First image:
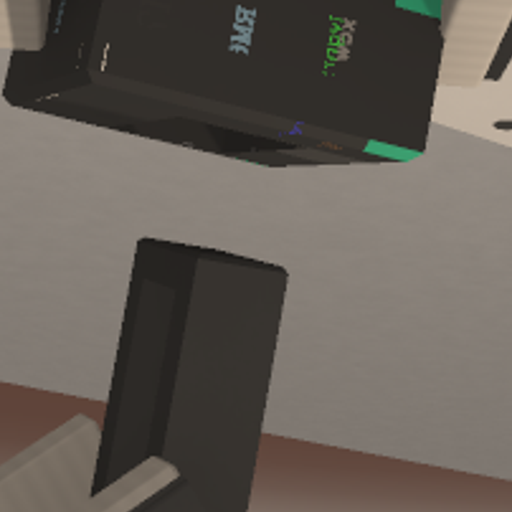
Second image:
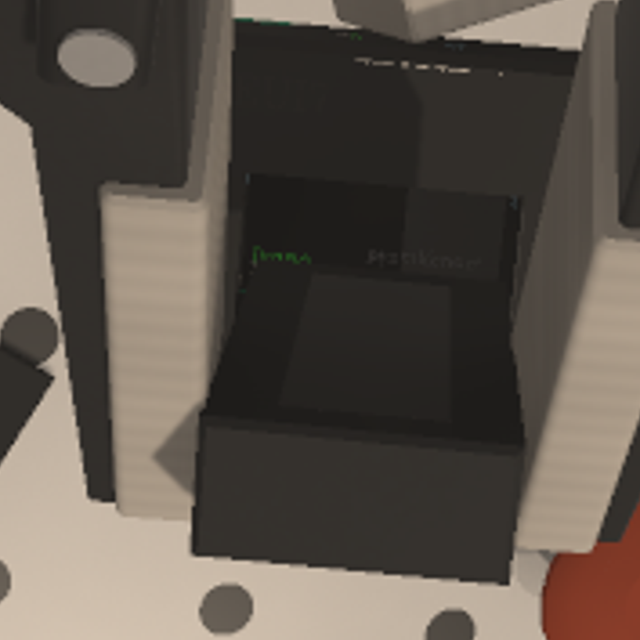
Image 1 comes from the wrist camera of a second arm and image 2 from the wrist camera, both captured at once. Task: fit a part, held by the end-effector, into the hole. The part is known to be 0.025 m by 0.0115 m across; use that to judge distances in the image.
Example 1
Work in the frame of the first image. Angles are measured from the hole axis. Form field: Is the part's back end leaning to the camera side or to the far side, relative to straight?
The back end leans 3° to the far side.
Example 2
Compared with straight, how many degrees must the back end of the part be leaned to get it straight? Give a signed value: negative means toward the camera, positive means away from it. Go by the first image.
-3°
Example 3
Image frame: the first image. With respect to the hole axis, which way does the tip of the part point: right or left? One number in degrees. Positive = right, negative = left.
-1
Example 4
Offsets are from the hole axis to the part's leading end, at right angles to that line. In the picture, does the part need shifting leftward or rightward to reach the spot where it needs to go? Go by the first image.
It needs shifting leftward.
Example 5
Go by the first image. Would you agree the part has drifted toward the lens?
No
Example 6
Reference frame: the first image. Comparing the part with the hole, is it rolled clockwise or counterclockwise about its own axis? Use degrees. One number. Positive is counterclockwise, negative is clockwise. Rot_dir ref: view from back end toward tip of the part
0
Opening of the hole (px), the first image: (202, 136)
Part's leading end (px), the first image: (209, 250)
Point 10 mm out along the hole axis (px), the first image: (186, 215)
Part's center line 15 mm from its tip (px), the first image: (188, 372)
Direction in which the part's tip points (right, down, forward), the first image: [0.18, -0.98, 0.11]
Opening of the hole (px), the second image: (377, 260)
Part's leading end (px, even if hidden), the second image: (377, 323)
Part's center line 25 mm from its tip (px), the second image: (368, 393)
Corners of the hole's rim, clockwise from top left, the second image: (244, 172), (523, 197), (506, 345), (233, 322)
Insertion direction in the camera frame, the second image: [-0.04, -0.28, 0.96]
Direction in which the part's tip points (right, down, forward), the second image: [0.02, -0.32, 0.95]
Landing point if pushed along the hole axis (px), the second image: (374, 295)
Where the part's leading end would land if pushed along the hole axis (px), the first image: (231, 143)
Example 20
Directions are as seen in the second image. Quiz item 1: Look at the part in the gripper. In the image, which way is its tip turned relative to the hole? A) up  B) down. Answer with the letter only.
A
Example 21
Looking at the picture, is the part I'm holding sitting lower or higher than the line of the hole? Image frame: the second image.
lower
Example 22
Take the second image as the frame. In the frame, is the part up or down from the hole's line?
It's down from the line in the frame.
